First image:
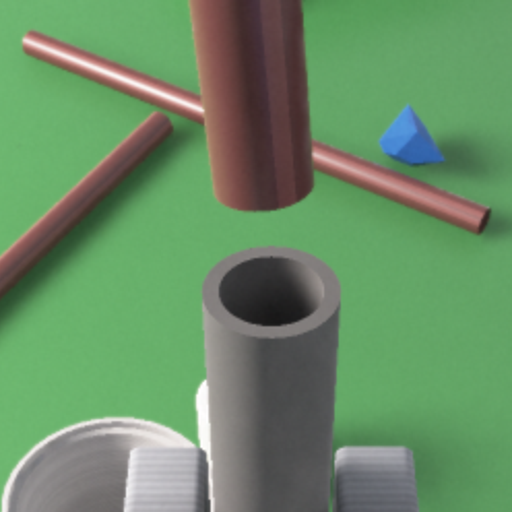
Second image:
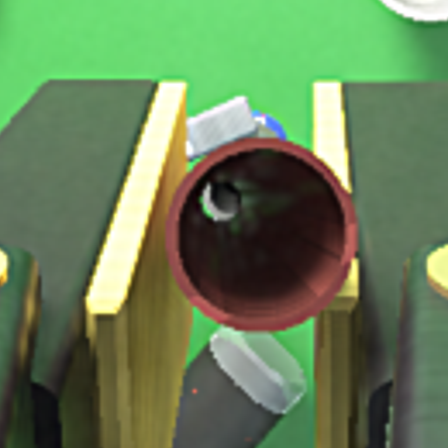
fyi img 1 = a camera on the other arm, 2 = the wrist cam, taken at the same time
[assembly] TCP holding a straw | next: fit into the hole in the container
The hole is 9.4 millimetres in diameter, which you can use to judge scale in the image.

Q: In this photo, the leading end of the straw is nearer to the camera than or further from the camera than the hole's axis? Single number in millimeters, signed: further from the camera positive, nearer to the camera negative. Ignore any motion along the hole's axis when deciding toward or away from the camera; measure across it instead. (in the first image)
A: -1.2
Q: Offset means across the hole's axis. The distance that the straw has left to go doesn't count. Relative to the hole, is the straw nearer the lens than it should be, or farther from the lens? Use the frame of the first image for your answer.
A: Nearer
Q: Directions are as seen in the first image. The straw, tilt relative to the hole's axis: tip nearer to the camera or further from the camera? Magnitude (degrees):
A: nearer, 7°
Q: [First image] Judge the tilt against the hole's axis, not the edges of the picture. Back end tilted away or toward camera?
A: away
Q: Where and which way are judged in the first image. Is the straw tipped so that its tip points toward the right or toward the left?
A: Its tip points toward the right.
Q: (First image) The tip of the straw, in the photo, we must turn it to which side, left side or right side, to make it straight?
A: left
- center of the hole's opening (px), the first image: (271, 290)
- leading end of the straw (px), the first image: (263, 185)
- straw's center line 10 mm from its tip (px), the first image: (252, 66)
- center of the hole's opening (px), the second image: (233, 191)
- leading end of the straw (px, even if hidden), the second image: (221, 199)
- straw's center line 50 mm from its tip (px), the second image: (225, 202)
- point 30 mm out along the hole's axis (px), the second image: (222, 214)
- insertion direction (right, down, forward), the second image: [-0.02, 0.04, 1.00]
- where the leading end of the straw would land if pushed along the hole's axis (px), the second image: (226, 191)
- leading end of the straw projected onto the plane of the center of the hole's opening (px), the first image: (264, 299)
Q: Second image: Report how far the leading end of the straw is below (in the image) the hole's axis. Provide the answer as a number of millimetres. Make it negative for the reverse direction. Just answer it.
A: -0.1
